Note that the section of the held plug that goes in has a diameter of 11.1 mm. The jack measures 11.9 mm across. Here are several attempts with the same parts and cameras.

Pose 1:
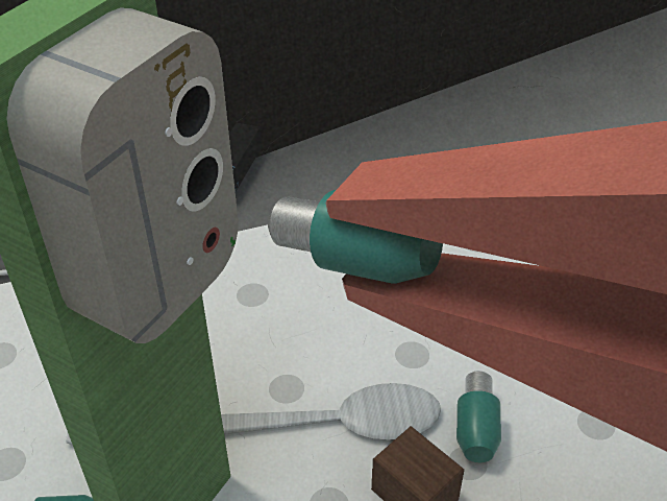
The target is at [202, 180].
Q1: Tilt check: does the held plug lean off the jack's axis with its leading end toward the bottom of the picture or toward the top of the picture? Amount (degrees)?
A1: down, 10°

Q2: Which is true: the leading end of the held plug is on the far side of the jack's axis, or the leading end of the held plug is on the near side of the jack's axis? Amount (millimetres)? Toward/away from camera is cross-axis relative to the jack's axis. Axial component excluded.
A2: near side, 1.8 mm

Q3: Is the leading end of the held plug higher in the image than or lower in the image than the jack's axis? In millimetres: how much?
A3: lower, 2.0 mm

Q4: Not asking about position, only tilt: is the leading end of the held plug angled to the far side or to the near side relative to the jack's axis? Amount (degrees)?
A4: far side, 8°
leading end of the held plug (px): [277, 220]

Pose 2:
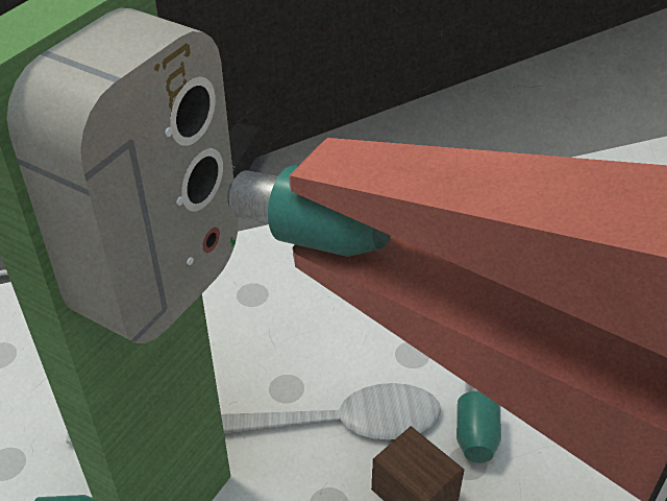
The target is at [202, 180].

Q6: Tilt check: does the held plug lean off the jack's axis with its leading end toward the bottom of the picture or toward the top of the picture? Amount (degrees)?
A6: down, 9°

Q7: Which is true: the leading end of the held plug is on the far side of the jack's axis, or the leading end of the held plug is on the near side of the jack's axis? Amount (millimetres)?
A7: far side, 0.2 mm

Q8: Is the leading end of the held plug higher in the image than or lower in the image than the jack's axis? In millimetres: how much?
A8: higher, 0.2 mm

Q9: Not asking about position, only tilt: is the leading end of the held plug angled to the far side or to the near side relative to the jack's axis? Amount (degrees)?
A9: far side, 4°
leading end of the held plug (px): [237, 193]

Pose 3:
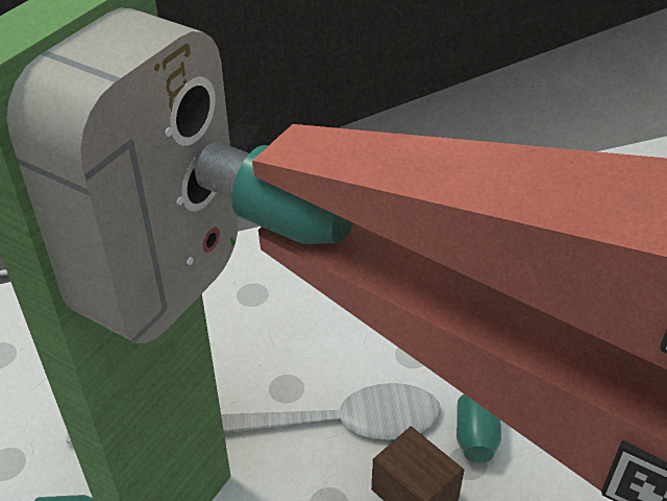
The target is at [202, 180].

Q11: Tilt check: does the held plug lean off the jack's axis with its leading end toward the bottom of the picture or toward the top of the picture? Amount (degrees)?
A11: 0°

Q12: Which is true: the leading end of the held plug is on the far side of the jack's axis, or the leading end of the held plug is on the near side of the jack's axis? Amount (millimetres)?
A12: near side, 3.6 mm

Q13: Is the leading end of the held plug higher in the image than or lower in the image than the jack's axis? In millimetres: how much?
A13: higher, 4.1 mm

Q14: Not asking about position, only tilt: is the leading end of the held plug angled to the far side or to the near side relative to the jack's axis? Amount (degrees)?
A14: 0°
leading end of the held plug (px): [205, 162]

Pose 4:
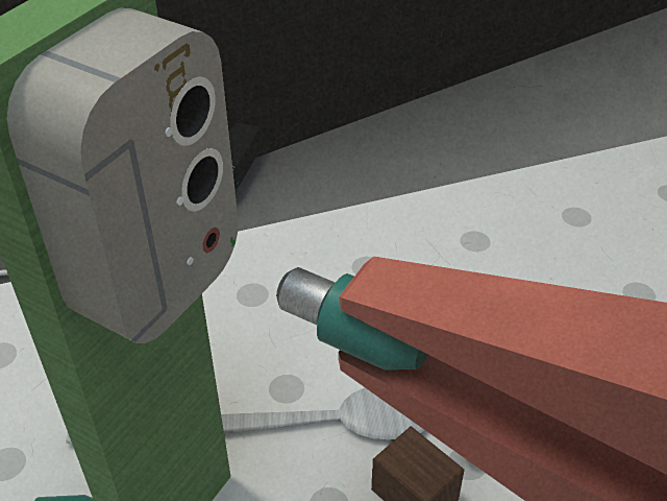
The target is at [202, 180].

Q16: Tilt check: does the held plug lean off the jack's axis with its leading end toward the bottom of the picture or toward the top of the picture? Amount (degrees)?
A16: down, 1°

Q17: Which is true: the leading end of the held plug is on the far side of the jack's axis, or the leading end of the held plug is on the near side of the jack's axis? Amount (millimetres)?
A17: far side, 16.2 mm

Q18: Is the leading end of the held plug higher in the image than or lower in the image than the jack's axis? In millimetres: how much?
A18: lower, 15.6 mm

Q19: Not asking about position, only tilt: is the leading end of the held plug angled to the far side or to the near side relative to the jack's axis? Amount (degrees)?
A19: near side, 2°
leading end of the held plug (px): [284, 286]

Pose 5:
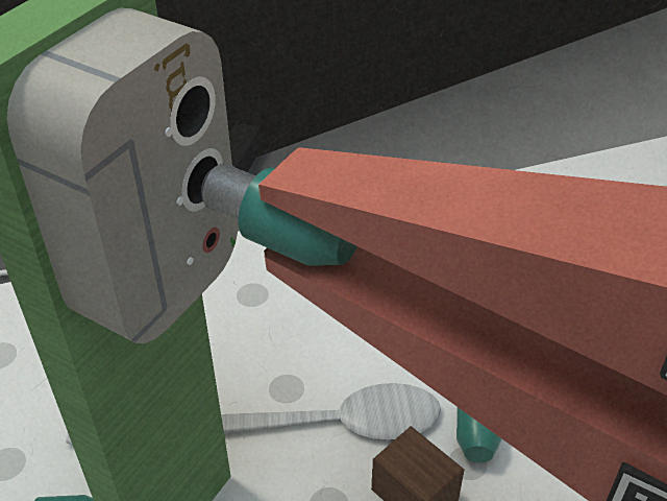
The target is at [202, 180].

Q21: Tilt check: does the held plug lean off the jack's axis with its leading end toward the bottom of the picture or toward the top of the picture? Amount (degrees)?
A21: 0°

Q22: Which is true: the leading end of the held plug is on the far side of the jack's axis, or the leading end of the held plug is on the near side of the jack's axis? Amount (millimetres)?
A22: 0.0 mm

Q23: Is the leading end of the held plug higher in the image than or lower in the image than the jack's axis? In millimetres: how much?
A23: 0.0 mm

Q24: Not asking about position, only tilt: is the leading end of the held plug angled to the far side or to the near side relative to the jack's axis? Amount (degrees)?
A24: 0°
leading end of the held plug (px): [211, 183]

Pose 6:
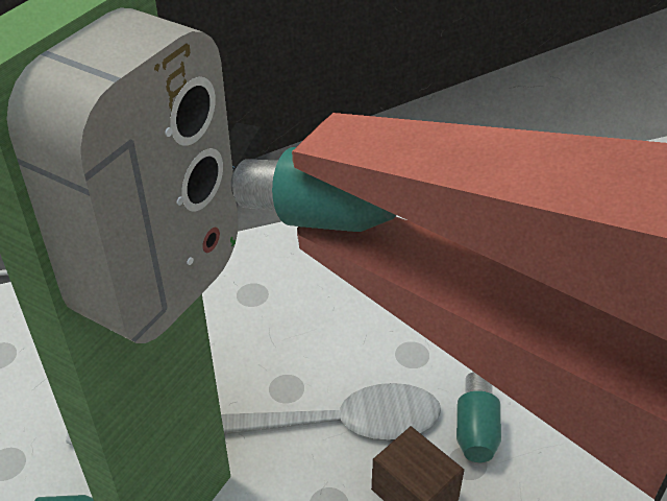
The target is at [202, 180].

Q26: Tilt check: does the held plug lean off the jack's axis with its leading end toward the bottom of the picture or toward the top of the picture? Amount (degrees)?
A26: down, 15°

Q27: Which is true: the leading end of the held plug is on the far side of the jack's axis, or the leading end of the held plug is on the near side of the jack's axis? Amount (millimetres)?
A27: near side, 2.9 mm

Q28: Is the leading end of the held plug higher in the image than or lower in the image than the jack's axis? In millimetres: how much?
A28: higher, 2.6 mm

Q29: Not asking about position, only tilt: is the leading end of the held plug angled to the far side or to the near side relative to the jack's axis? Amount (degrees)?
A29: far side, 6°
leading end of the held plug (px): [240, 183]
